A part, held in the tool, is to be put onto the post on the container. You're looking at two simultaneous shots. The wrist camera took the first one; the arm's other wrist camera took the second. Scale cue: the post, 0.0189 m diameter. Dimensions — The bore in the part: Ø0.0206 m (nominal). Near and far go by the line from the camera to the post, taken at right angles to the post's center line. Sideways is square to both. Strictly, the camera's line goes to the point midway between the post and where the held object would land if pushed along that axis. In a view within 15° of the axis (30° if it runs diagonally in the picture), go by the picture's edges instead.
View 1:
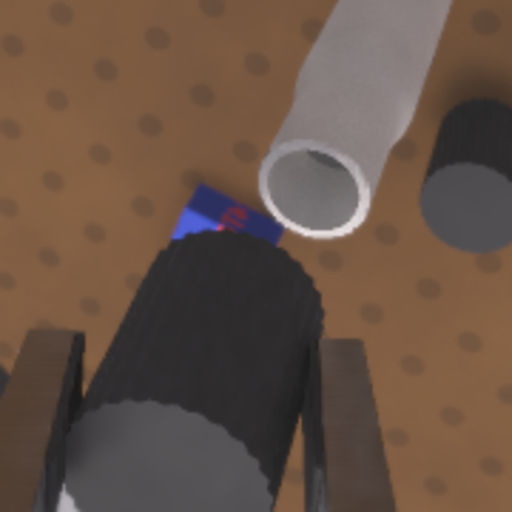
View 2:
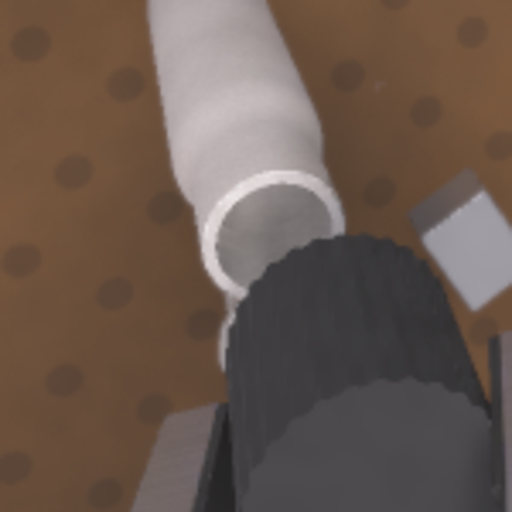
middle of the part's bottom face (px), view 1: [234, 303]
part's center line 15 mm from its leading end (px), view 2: [358, 416]
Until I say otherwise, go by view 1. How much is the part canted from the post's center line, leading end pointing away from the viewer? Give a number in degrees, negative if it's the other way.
0
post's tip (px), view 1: [313, 190]
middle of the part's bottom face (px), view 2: [340, 337]
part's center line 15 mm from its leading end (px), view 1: [200, 390]
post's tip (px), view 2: [275, 238]
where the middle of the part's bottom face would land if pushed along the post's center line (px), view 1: [291, 184]
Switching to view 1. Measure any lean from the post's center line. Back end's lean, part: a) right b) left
a
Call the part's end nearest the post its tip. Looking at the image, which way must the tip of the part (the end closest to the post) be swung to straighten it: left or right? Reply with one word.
right
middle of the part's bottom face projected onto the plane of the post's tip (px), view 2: [302, 227]
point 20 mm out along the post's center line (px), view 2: [298, 316]
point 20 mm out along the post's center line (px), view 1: [275, 274]
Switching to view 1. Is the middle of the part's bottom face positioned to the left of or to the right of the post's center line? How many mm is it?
3.6 mm left
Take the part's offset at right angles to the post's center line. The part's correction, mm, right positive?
3.6 mm
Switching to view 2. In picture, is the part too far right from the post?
Yes
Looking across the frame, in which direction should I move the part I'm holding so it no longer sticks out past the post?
To the left.
